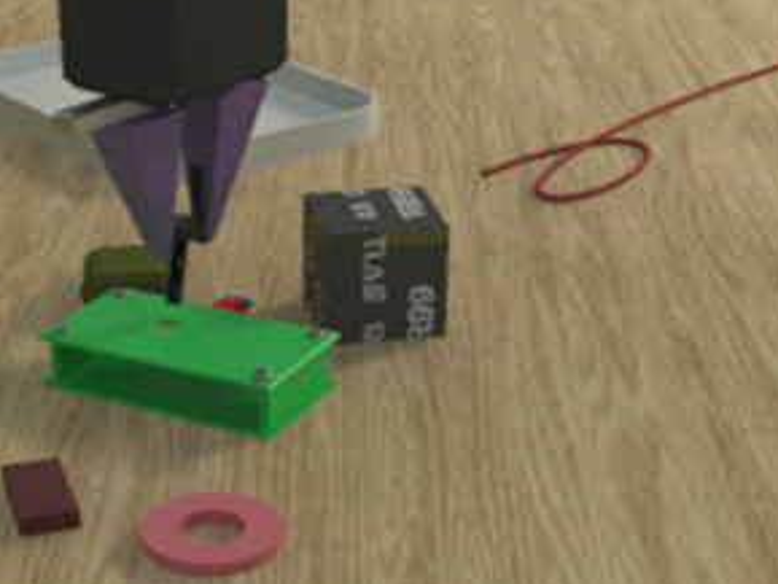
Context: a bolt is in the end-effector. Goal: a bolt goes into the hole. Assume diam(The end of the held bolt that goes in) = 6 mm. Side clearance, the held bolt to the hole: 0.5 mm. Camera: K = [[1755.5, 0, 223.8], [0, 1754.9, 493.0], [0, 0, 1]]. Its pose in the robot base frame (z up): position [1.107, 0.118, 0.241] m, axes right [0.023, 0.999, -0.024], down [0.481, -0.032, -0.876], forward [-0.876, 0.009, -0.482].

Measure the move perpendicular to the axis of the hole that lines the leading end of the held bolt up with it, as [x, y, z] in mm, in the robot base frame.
[6.8, -2.8, 0.0]
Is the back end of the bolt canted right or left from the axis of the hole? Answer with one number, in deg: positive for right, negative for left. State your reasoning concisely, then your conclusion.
Tip at (173,302)
20 mm back along its center line: (179,243)
If it were straight, that would be at (171,244)
The difference has a component of 8.1 px right
At about 3.16 px/mm, that's 8.1 / 3.16 = 2.6 mm
Its back end leans asin(2.6 / 20) = 7° that way, so its tip points left
Answer: +7
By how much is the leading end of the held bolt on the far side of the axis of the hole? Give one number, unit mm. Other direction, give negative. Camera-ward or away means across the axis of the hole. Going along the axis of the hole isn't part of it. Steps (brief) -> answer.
Tip at (173,302), hole at (165,324)
Gap along the axis ≈ 4.7 mm
Pushed straight in, it lands at (174,316)
Its miss has a component of 8.3 px farther from the camera
Scale that way ≈ 1.23 px/mm
Offset = 8.3 / 1.23 = 6.7 mm
Answer: +6.7
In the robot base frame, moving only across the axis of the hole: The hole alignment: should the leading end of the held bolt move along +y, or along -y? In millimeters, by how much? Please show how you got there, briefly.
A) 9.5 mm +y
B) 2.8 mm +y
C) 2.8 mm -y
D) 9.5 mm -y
Move right ≈ -2.9 mm, along [-0.02, 1.00, 0.00]
Move farther from the camera ≈ -6.7 mm, along [-1.00, -0.02, 0.00]
y: -2.9 × 1.0 + -6.7 × -0.02 = -2.8 mm
Answer: C
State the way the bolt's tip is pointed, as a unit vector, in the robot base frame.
[0.03, -0.13, -0.99]
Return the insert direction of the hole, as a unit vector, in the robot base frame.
[0.00, 0.00, -1.00]
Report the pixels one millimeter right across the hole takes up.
3.1
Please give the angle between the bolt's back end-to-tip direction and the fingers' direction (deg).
8°
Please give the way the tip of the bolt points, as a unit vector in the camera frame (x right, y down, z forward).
[-0.10, 0.89, 0.45]
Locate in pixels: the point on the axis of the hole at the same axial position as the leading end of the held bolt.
(164,311)
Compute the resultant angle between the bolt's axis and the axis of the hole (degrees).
8°
